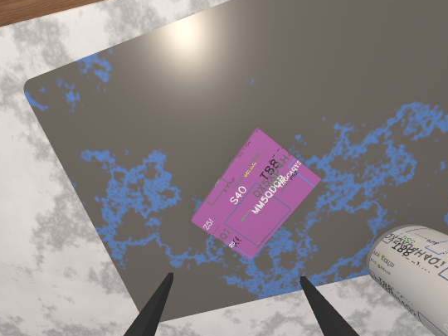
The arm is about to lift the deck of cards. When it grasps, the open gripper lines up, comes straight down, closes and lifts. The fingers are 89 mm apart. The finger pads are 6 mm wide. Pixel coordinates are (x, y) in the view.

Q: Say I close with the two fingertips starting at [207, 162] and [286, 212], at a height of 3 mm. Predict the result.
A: It's held firmly, and lifts cleanly.
